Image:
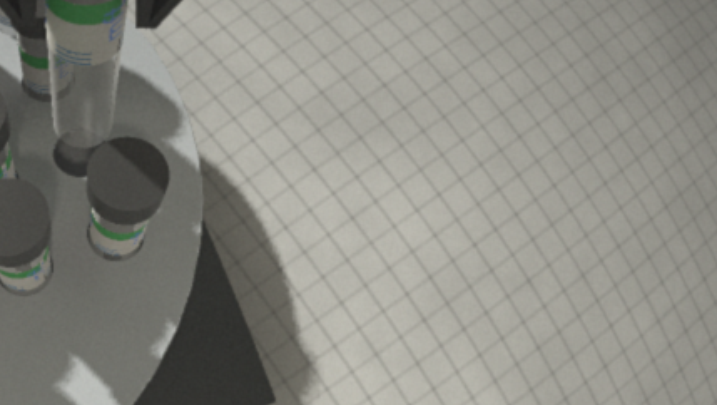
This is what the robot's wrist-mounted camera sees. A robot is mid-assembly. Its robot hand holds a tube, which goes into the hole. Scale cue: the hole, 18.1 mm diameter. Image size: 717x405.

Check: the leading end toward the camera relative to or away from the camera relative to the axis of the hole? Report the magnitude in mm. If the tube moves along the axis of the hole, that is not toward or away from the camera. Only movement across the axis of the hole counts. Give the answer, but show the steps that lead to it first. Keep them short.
Leading end at (82, 124), hole at (80, 152)
Gap along the axis ≈ 27.0 mm
Pushed straight in, it lands at (82, 161)
Its miss has a component of 9.0 px toward the camera
Scale that way ≈ 2.74 px/mm
Offset = 9.0 / 2.74 = 3.3 mm
Answer: 3.3 mm toward
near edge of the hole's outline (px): (80, 177)
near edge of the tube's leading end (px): (82, 146)
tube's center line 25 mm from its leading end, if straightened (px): (84, 79)
